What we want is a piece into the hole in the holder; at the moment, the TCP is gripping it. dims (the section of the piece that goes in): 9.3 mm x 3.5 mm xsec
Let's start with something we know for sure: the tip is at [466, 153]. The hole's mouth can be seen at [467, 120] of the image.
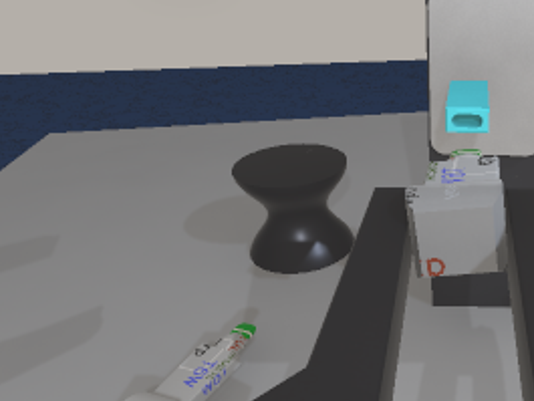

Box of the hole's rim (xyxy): [451, 114, 482, 127]
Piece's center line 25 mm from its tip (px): [463, 179]
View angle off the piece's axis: 15°
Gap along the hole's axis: 25 mm
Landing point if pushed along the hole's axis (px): [467, 125]
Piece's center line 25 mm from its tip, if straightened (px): [464, 191]
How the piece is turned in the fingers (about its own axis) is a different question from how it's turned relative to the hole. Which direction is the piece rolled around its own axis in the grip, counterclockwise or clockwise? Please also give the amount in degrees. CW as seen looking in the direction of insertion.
Counterclockwise, 6°
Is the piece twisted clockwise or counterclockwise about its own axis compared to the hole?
Counterclockwise
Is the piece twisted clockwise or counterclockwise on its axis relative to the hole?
Counterclockwise
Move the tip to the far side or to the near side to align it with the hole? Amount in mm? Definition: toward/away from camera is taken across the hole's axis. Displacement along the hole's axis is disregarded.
Near side, 2 mm
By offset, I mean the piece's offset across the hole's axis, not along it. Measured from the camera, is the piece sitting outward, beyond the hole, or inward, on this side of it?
Outward
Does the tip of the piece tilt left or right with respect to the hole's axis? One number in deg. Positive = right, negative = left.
1
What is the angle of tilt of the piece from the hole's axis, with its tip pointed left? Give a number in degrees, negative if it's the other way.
-1
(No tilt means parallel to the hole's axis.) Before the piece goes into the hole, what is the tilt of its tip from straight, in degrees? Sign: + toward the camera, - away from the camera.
-7°
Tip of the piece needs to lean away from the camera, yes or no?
No
